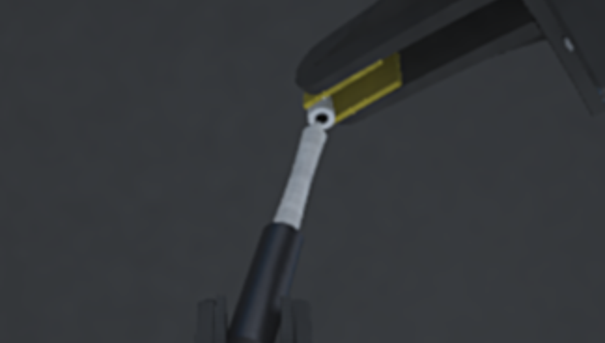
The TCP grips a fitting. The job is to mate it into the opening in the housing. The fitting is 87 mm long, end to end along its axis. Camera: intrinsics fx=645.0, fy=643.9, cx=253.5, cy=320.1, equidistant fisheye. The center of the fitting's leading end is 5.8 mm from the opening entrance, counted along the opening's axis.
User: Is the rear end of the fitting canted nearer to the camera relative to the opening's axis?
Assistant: yes

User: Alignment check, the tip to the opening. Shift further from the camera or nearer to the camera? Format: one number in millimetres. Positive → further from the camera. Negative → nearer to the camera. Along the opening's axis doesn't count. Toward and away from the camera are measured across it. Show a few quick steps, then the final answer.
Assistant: Tip at (316, 127), opening at (321, 118)
Gap along the axis ≈ 5.8 mm
Pushed straight in, it lands at (315, 116)
Its miss has a component of 3.3 px nearer to the camera
Scale that way ≈ 2.62 px/mm
Offset = 3.3 / 2.62 = 1.3 mm
Answer: +1.3

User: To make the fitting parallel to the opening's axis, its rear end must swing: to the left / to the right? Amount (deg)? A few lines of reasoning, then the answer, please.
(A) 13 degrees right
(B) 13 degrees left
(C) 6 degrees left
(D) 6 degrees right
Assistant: Tip at (316, 127)
50 mm back along its center line: (283, 235)
If it were straight, that would be at (331, 244)
The difference has a component of 46.4 px to the left
At about 4.07 px/mm, that's 46.4 / 4.07 = 11.4 mm
Its rear end leans asin(11.4 / 50) = 13° that way, so its tip points to the right
Answer: A
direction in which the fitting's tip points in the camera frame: [0.24, -0.75, 0.62]
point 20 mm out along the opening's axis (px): (327, 158)
